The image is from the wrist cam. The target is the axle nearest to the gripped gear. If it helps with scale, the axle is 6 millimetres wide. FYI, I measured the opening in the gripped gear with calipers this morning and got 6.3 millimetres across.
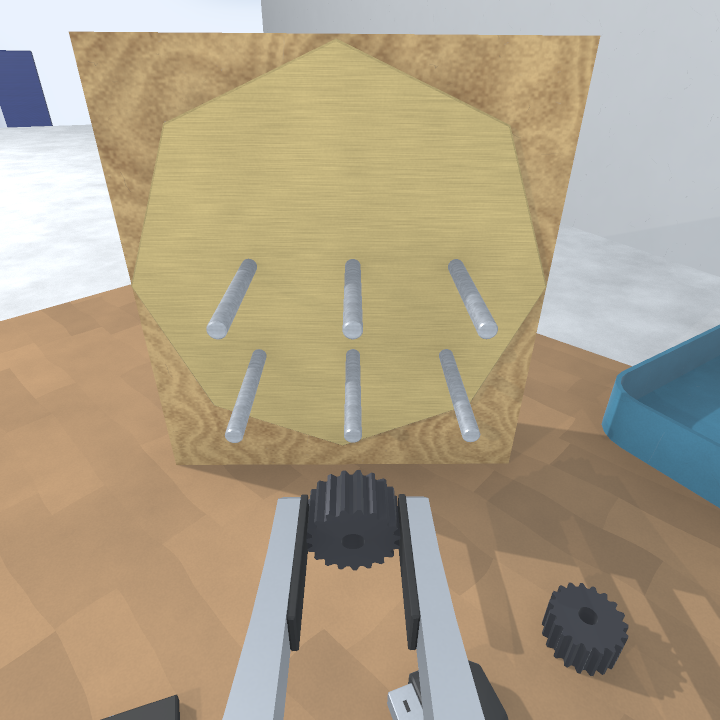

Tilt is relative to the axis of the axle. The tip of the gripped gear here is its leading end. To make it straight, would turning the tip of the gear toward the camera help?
No
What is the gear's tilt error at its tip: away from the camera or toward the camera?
The tip is off by 2° toward the camera.
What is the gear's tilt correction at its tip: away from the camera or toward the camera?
The tip needs 2° away from the camera.
